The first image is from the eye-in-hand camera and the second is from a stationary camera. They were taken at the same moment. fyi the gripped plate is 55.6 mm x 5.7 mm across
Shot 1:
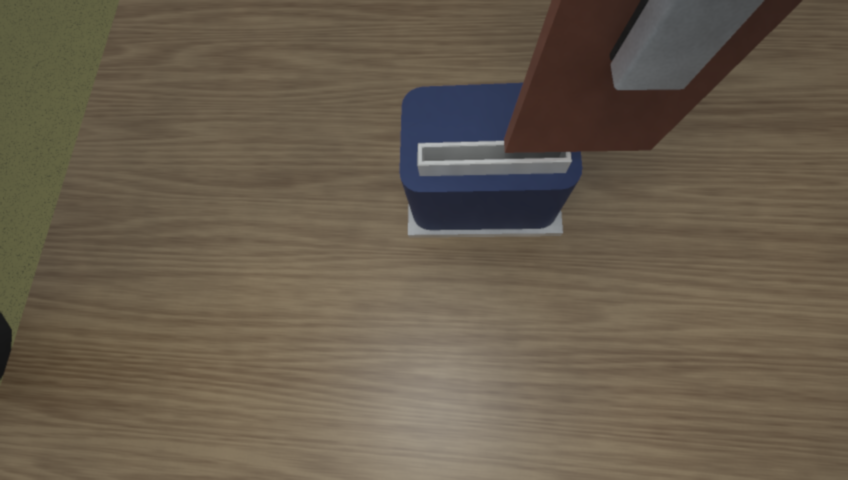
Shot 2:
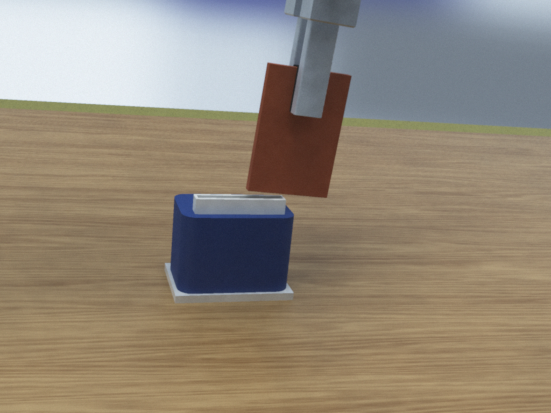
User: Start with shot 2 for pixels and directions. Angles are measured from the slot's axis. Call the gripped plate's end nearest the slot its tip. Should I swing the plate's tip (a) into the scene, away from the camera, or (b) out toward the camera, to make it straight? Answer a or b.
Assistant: a

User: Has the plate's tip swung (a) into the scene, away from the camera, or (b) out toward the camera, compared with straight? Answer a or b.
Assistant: b

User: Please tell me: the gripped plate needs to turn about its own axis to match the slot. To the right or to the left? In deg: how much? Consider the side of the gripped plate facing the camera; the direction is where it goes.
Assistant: 1.9° left

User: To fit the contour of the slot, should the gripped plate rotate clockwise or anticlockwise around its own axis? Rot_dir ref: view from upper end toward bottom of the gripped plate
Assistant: clockwise

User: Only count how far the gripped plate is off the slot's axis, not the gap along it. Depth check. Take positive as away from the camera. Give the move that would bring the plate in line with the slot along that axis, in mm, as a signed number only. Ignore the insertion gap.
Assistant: -9.3

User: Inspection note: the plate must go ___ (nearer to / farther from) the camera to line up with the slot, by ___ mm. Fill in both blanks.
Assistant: Nearer to, 9.3 mm

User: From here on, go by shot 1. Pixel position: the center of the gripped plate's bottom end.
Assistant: [576, 145]

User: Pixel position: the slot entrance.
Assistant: [493, 151]

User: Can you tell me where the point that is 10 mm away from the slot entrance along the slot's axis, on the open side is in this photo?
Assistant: [494, 139]

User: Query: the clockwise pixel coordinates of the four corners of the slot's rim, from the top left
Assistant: [422, 146], [565, 142], [566, 157], [421, 160]

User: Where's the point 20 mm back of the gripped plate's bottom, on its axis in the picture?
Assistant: [596, 116]

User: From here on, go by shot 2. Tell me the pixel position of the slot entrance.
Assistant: [240, 196]

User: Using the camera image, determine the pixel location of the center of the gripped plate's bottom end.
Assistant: [286, 193]

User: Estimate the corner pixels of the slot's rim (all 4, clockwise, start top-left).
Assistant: [196, 194], [280, 195], [282, 198], [198, 197]

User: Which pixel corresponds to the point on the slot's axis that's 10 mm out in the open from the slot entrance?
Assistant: [241, 181]

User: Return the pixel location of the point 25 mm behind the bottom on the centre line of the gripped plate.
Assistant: [293, 156]

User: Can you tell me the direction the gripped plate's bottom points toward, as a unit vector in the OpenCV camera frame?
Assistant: [-0.17, 0.95, 0.27]

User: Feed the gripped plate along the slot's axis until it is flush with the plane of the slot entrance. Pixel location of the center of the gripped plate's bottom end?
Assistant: [286, 196]

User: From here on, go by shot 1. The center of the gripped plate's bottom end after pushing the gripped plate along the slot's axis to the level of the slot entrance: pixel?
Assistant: [575, 148]
